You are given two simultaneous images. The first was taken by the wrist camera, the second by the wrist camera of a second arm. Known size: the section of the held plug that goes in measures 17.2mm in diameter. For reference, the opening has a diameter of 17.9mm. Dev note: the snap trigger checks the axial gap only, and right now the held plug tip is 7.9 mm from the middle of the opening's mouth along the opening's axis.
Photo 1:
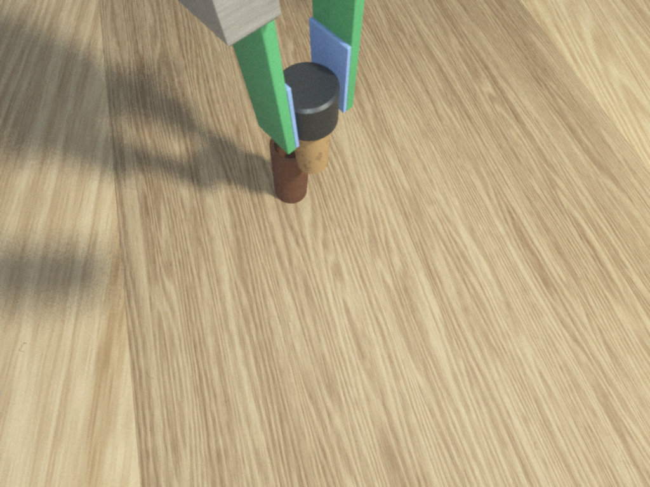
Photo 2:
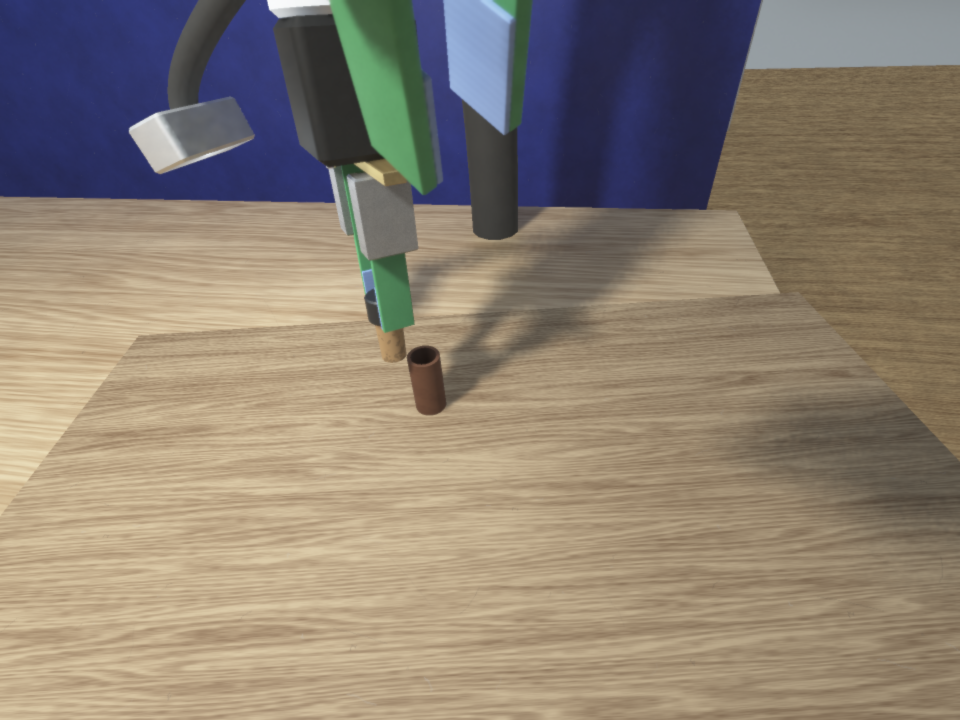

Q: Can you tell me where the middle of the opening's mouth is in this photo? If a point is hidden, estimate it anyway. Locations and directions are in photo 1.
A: (290, 144)
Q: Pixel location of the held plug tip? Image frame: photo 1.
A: (312, 160)
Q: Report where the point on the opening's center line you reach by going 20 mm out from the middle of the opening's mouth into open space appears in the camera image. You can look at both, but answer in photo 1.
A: (289, 117)
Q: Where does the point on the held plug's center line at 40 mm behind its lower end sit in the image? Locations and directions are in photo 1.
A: (307, 97)
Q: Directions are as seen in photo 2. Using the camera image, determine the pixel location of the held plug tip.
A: (394, 355)
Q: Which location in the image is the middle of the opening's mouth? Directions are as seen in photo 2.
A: (423, 356)
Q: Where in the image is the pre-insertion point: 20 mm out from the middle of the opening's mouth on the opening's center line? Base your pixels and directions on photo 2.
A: (419, 332)
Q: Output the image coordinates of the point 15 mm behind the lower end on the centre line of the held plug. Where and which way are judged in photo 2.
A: (391, 336)
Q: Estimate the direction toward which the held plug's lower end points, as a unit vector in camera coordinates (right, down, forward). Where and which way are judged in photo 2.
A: [0.04, 0.82, 0.56]
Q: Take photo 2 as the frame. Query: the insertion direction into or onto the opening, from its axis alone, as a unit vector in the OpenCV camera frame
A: [0.05, 0.75, 0.66]
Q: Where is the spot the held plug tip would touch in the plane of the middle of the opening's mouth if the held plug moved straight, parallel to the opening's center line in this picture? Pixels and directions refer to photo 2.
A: (396, 364)
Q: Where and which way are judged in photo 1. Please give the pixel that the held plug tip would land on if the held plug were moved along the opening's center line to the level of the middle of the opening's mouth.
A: (311, 169)
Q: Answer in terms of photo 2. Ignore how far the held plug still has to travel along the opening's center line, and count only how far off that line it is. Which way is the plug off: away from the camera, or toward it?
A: toward
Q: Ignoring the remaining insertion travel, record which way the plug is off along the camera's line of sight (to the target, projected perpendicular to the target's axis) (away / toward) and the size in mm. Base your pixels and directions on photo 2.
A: Toward, 3.8 mm
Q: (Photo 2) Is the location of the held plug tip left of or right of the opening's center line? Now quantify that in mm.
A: left, 18.9 mm
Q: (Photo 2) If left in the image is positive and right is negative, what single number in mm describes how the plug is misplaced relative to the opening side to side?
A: +18.9 mm
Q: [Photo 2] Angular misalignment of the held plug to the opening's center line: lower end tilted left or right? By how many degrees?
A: left, 2 degrees
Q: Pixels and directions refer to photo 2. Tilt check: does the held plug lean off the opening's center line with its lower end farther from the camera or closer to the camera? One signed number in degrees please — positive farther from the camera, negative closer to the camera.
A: -6
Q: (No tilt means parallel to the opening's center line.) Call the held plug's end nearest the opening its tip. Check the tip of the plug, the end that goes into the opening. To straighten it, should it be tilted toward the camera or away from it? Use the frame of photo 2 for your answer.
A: Away from it
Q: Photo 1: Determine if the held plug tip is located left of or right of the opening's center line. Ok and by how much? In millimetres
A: right, 12.2 mm
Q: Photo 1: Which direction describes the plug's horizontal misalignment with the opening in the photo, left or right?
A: Right
